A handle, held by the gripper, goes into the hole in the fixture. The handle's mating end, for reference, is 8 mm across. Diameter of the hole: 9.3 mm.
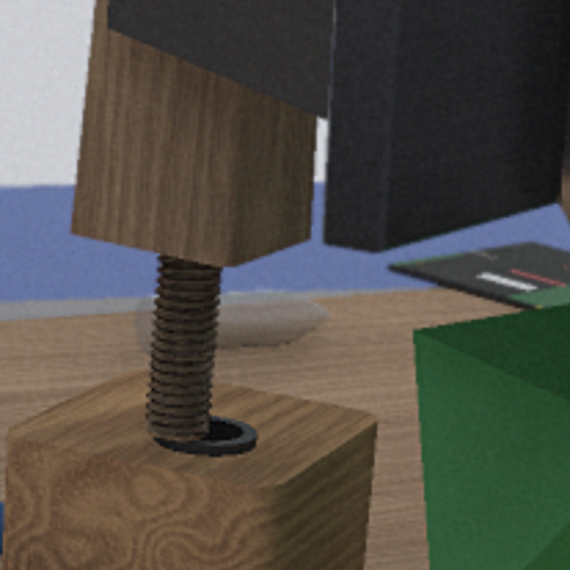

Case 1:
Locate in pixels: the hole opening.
(205, 429)
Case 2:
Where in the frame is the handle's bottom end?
(176, 431)
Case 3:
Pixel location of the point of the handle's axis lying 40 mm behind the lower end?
(203, 98)
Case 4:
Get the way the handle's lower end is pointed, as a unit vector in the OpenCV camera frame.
[-0.10, 0.93, 0.34]
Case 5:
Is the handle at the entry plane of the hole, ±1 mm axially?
Yes
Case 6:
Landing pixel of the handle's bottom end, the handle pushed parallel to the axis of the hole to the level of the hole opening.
(176, 435)
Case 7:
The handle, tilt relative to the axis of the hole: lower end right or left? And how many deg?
Left, 1°
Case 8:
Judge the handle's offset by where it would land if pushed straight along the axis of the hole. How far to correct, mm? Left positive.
-3.5 mm
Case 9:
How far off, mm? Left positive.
3.5 mm
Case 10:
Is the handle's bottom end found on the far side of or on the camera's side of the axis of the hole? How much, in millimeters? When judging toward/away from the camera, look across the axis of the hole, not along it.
Camera's side, 3.4 mm
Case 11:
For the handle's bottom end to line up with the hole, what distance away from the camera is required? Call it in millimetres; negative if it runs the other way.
3.4
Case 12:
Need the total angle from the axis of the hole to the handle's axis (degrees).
1°
